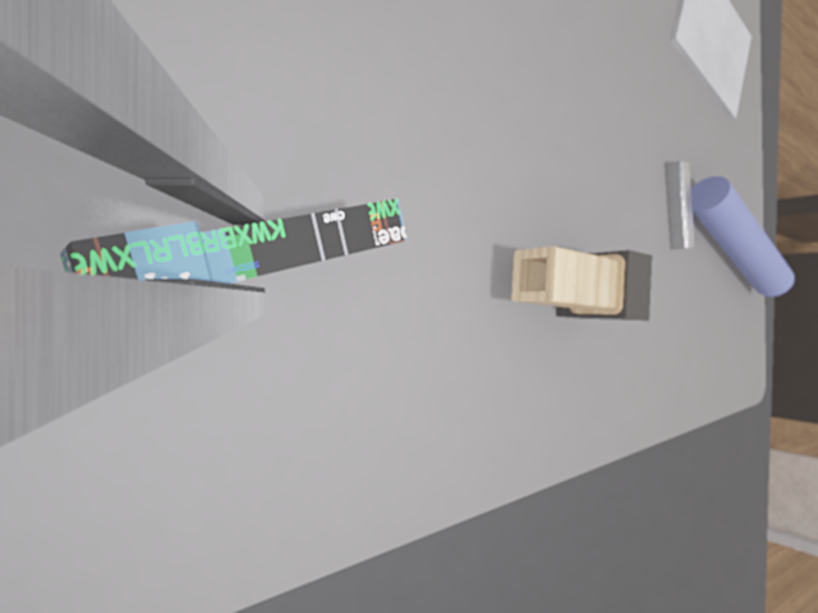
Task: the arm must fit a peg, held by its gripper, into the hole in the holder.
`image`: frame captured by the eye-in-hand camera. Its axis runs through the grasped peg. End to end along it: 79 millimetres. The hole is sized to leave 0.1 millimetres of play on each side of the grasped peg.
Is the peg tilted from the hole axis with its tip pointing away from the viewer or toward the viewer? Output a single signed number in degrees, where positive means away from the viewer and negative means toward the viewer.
5
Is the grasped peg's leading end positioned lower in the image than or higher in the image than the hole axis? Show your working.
Tip at (390, 222), hole at (533, 274)
Gap along the axis ≈ 63.3 mm
Pushed straight in, it lands at (537, 251)
Its miss has a component of 23.5 px toward the top of the picture
Scale that way ≈ 2.82 px/mm
Offset = 23.5 / 2.82 = 8.3 mm
Answer: higher
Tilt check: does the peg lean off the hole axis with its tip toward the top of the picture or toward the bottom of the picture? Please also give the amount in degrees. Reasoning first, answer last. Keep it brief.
Tip at (390, 222)
50 mm back along its center line: (217, 258)
If it were straight, that would be at (208, 186)
The difference has a component of 69.0 px toward the bottom of the picture
At about 4.39 px/mm, that's 69.0 / 4.39 = 15.7 mm
Its tail end leans asin(15.7 / 50) = 18° that way, so its tip points toward the top of the picture
Answer: up, 18°
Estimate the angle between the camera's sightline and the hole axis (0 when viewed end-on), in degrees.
41°
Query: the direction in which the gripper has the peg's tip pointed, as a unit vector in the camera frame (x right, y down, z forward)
[0.77, -0.26, 0.59]
